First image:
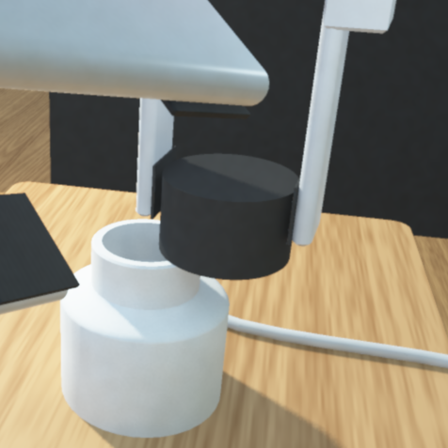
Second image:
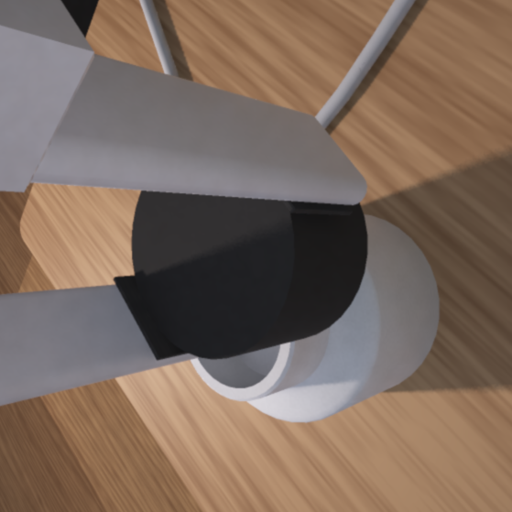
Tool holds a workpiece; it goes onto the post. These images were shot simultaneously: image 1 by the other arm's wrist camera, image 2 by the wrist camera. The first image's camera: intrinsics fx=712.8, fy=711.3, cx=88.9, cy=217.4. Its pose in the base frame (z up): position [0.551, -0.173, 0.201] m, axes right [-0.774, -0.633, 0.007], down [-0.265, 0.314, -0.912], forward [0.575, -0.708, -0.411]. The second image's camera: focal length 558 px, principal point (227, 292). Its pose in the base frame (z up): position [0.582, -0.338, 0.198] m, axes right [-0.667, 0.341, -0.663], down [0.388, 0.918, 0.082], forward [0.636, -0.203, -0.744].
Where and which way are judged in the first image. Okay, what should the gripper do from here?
Shift the workpiece 26.1 mm to the left and 2.2 mm away from the viewer. Then slide it straight on.

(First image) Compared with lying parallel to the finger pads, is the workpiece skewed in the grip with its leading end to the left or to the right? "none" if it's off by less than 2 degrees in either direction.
none
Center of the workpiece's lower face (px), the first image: (223, 249)
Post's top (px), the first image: (146, 241)
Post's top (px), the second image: (231, 327)
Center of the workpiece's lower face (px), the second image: (282, 246)
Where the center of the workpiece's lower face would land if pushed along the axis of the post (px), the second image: (282, 246)
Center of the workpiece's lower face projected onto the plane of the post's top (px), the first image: (223, 249)
